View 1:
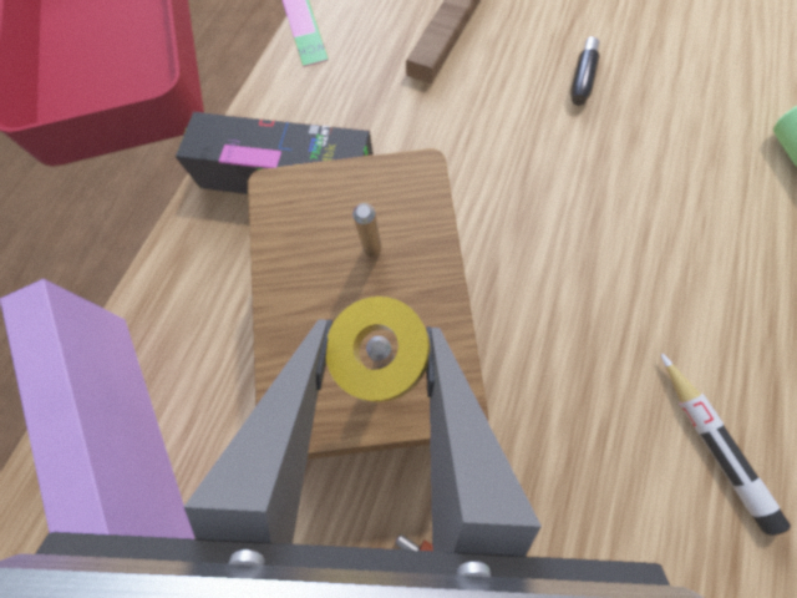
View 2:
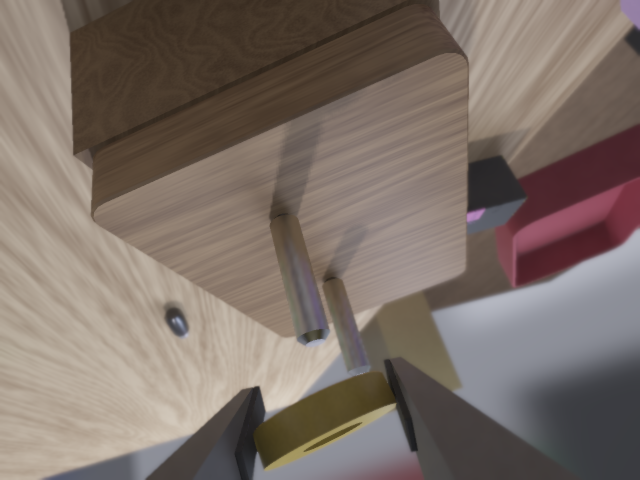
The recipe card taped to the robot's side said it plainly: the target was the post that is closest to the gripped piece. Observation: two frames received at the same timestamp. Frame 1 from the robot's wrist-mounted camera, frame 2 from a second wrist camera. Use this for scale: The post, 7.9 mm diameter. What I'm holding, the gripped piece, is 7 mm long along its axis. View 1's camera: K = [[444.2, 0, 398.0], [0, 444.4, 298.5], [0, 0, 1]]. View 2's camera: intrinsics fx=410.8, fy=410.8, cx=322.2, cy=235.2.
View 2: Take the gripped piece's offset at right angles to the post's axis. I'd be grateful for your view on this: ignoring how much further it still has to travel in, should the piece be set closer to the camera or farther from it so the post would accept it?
farther

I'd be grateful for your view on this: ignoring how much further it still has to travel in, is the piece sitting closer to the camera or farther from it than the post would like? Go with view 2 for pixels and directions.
closer
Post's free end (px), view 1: (378, 347)
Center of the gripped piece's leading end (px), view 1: (380, 351)
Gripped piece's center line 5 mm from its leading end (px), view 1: (376, 347)
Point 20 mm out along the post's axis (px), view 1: (372, 335)
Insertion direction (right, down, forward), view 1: [0.04, 0.26, 0.96]
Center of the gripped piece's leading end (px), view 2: (319, 403)
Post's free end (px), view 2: (315, 343)
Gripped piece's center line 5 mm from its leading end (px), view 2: (329, 428)
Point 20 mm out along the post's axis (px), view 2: (340, 438)
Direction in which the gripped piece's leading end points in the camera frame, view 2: [-0.41, -0.78, 0.47]
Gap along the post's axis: 13 mm
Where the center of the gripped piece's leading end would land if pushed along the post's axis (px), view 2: (304, 342)
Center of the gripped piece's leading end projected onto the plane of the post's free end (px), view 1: (384, 357)
